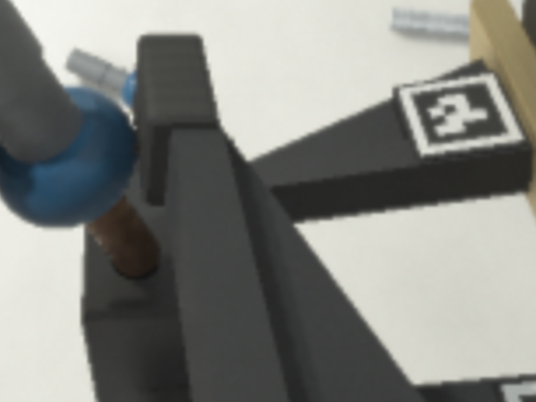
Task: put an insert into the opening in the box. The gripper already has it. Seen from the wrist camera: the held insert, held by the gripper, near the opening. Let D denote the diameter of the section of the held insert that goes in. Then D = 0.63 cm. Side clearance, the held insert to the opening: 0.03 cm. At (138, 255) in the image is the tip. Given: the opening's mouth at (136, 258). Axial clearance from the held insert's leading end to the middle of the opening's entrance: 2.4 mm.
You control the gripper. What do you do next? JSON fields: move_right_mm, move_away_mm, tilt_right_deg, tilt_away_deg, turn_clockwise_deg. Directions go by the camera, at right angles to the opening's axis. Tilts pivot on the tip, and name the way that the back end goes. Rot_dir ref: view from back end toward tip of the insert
{"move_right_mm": -0.4, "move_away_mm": 1.3, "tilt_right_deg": 20, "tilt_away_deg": 1, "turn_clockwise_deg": 0}
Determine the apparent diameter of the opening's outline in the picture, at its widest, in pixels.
52
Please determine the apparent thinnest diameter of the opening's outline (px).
43
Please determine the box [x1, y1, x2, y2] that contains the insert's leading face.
[116, 234, 161, 276]
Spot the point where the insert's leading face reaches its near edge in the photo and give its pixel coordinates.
(141, 275)
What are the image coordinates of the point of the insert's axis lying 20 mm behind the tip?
(71, 166)
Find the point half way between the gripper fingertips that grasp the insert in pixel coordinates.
(57, 78)
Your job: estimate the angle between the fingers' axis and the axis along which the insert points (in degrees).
88.1
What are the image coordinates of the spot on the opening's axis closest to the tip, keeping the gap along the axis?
(135, 247)
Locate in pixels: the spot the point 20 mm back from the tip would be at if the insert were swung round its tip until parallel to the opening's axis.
(127, 151)
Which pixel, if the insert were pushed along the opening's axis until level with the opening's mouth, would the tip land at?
(139, 266)
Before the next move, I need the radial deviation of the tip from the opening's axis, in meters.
0.0013
